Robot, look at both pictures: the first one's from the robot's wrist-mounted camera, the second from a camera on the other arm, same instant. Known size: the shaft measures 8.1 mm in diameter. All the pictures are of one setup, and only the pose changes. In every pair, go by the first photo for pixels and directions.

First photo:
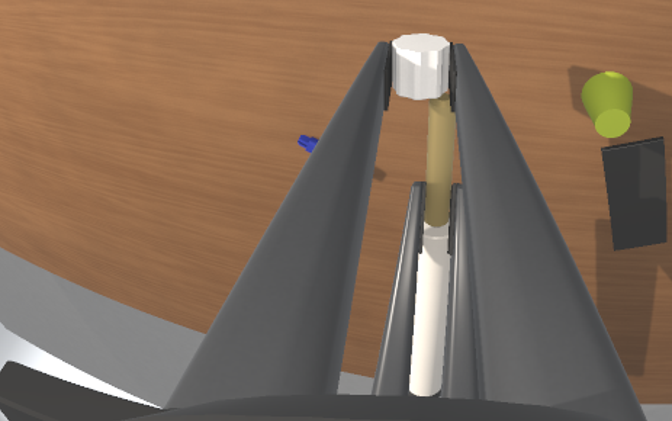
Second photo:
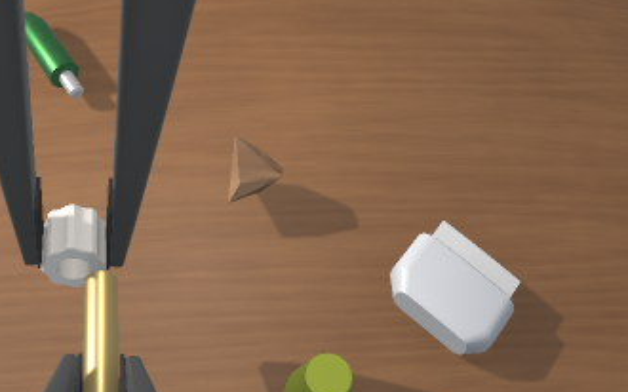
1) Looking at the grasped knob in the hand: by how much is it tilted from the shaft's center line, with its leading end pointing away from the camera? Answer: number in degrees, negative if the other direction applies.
-0.8
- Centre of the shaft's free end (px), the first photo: [443, 96]

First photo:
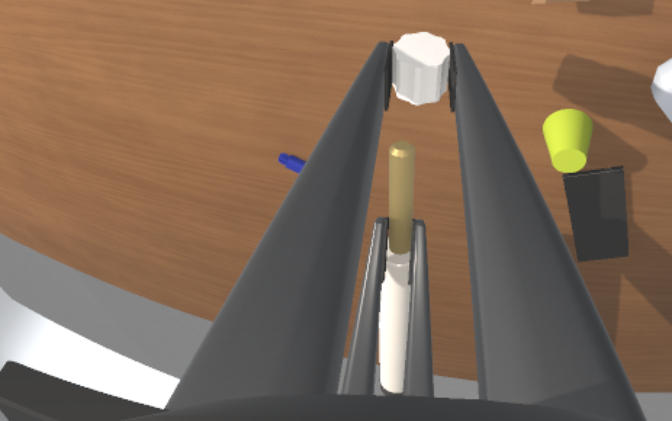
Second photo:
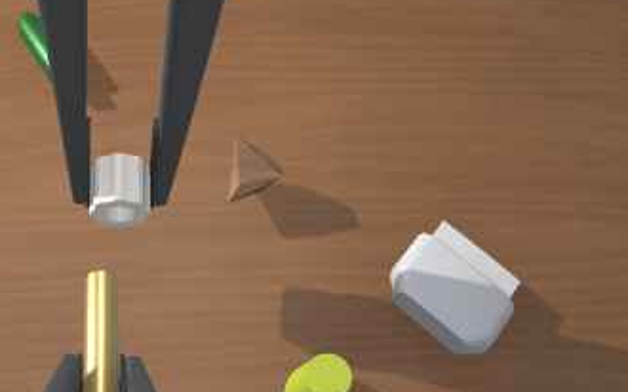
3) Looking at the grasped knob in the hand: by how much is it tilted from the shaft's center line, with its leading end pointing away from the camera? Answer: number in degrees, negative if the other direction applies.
13.8
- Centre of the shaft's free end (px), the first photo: [402, 145]

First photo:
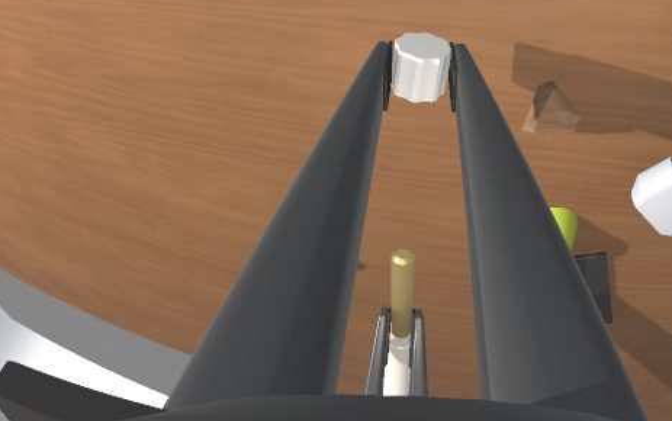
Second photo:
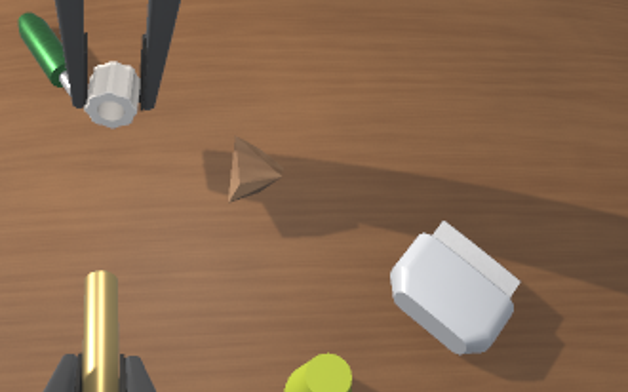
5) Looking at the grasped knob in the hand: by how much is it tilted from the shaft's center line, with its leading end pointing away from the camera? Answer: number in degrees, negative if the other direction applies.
5.7
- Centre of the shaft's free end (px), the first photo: [403, 253]

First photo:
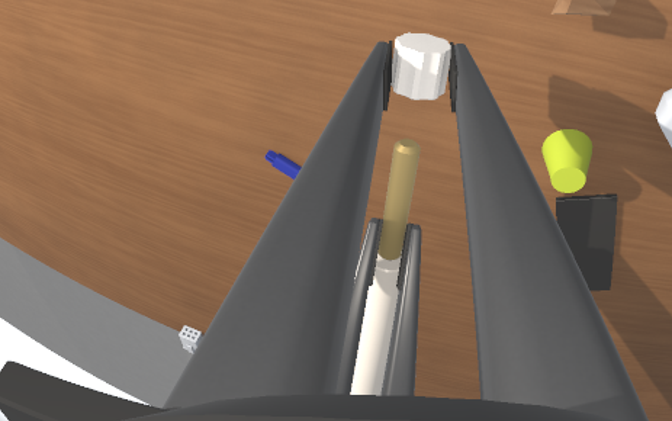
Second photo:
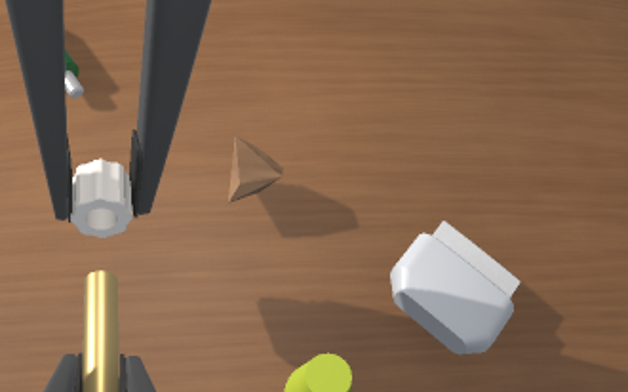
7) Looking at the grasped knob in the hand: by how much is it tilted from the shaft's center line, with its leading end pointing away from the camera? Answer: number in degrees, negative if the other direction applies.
0.0
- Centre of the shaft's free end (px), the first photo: [408, 143]

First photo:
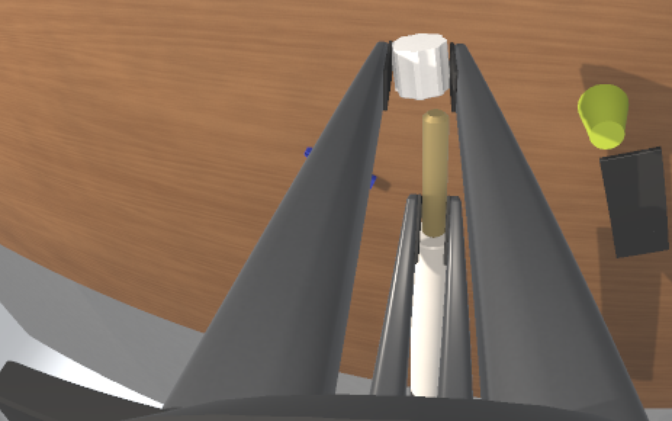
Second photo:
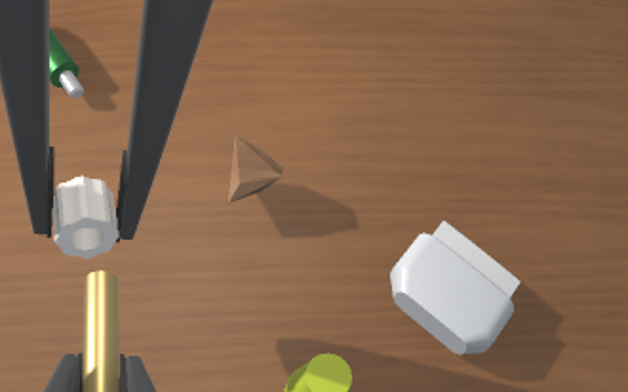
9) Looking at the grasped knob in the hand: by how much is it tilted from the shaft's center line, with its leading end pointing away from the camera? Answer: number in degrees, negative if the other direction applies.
-1.2
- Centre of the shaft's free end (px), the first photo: [435, 112]
